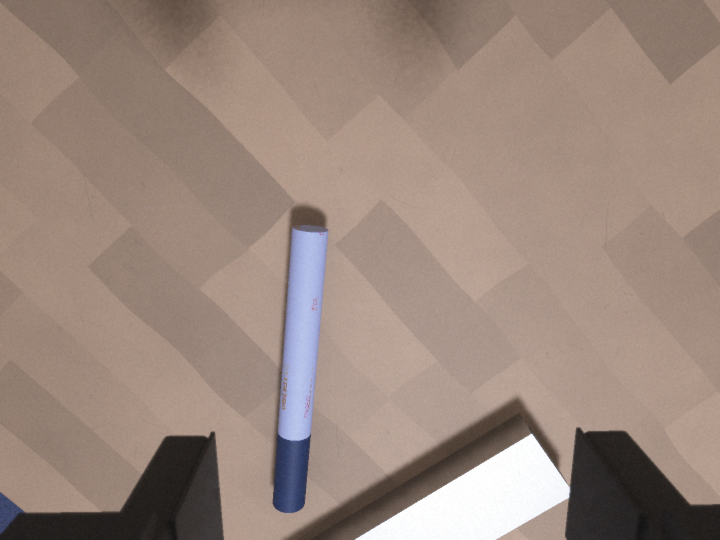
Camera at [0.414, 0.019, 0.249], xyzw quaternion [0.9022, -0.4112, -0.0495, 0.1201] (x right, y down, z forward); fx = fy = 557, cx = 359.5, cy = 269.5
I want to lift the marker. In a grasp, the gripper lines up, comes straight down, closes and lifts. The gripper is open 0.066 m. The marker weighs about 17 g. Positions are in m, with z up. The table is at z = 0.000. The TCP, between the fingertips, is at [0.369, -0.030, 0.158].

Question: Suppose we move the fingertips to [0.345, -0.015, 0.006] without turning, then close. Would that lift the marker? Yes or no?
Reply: Yes
